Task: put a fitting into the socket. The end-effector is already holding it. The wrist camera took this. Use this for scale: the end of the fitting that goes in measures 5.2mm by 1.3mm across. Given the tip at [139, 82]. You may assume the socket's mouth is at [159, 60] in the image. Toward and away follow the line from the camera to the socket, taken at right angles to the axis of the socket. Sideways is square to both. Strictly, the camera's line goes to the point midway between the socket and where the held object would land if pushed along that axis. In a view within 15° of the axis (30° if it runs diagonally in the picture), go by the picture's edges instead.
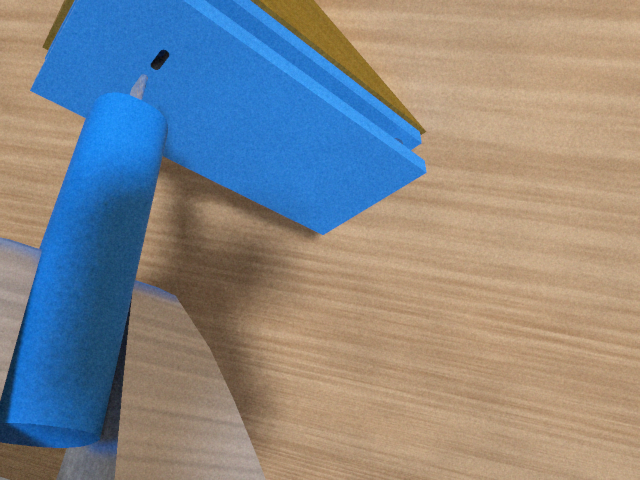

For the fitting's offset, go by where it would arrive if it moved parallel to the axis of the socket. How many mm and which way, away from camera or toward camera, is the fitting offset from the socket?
3 mm toward the camera.

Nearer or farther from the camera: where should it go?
farther

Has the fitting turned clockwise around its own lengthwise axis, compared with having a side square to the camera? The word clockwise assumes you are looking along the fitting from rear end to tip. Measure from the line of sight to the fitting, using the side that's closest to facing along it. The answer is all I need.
Yes

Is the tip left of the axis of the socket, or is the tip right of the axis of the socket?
Left

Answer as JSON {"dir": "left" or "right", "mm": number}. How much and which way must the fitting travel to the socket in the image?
{"dir": "right", "mm": 2}
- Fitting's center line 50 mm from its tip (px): [67, 337]
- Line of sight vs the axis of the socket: 40°
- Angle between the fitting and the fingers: 0°
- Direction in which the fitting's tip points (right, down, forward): [-0.01, -0.84, 0.55]
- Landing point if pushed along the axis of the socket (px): [150, 45]
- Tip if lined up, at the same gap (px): [150, 97]
